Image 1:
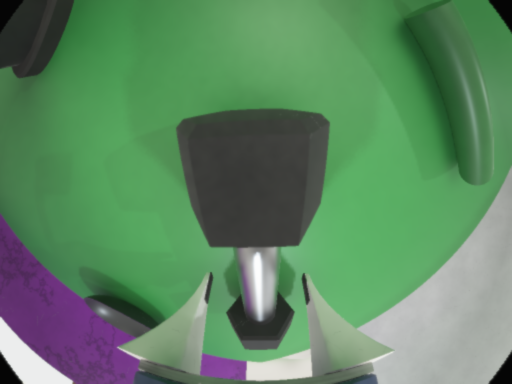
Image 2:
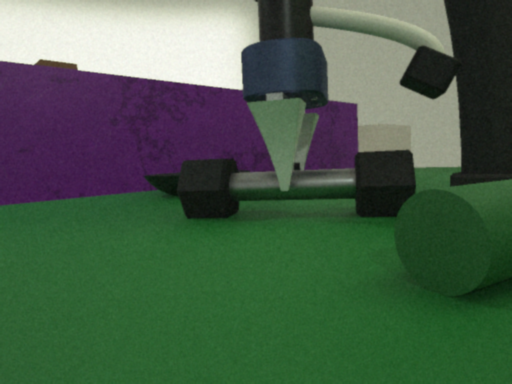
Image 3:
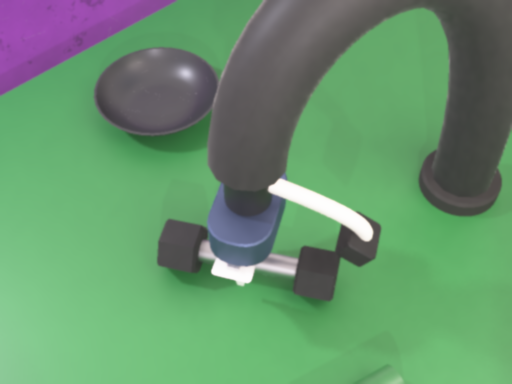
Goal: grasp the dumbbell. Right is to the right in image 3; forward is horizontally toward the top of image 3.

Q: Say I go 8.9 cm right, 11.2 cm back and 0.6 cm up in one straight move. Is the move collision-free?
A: No
